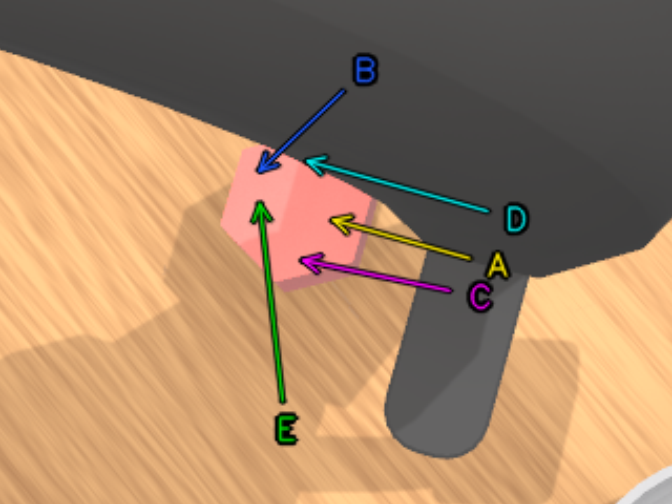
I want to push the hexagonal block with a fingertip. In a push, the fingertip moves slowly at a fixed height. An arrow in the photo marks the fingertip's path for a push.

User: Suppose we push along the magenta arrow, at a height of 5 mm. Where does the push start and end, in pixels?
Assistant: From [450, 290] to [303, 260]

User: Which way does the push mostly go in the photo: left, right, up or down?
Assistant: left

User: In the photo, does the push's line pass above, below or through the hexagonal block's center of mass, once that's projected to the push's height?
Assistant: Below it

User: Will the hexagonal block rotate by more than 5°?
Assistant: Yes.
